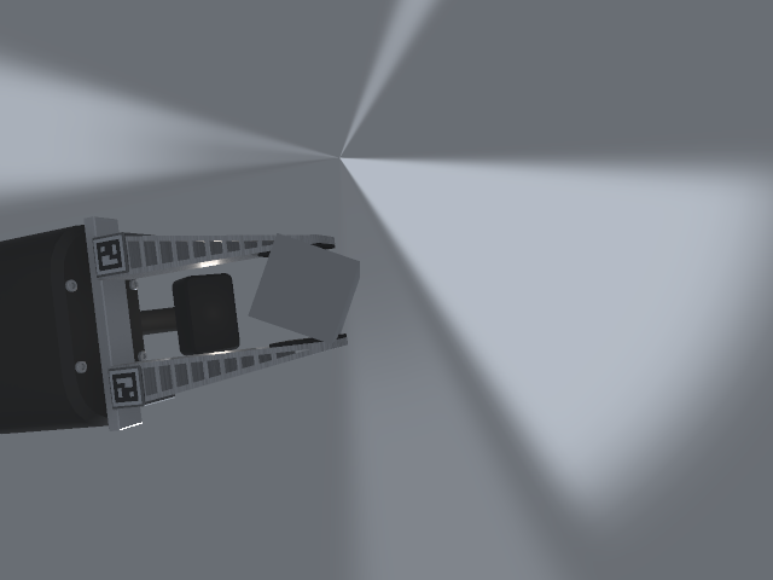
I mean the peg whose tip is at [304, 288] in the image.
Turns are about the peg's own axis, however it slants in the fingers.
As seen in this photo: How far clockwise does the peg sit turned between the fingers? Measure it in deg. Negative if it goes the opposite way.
26.3

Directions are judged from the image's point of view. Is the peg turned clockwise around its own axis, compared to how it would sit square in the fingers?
yes

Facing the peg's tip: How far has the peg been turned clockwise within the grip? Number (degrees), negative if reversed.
26.3

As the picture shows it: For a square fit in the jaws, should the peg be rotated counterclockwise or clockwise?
counterclockwise
